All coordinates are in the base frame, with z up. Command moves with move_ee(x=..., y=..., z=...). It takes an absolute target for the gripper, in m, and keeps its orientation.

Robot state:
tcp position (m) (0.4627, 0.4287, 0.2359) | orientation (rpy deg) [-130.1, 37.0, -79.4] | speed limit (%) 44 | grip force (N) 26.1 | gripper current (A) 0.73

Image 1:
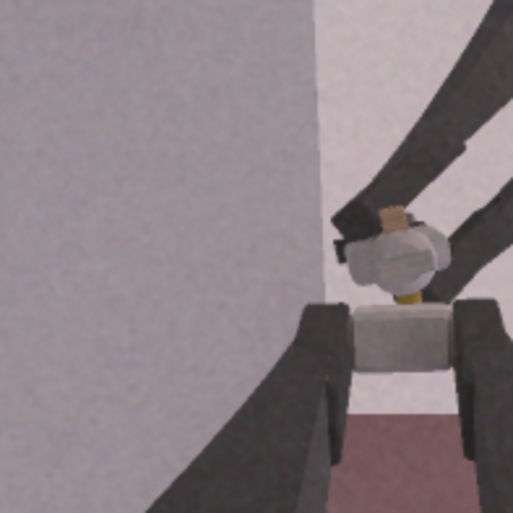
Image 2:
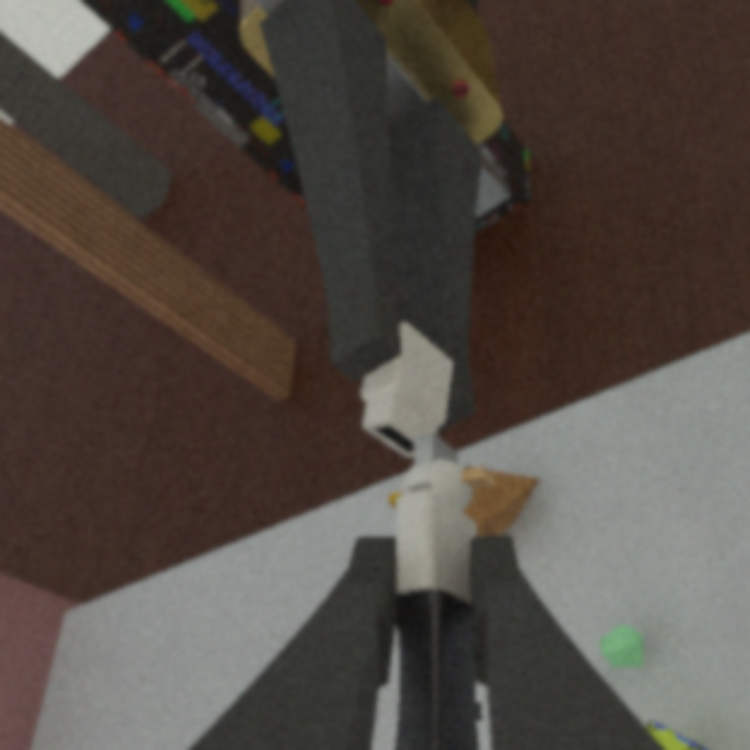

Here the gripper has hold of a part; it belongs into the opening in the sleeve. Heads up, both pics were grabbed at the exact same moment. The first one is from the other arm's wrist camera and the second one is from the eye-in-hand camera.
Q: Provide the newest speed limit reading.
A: 44%
